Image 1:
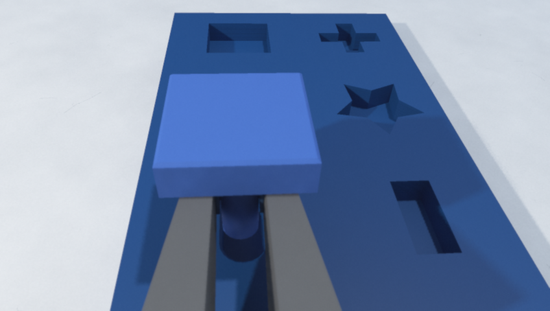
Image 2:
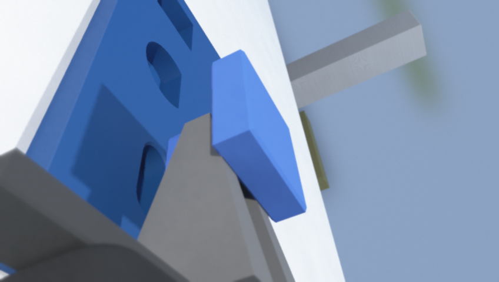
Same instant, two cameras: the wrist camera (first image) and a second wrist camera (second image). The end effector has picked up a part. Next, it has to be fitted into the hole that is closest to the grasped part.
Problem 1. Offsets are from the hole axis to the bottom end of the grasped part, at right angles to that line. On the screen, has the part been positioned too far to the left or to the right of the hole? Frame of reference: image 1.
It has been positioned too far to the left.
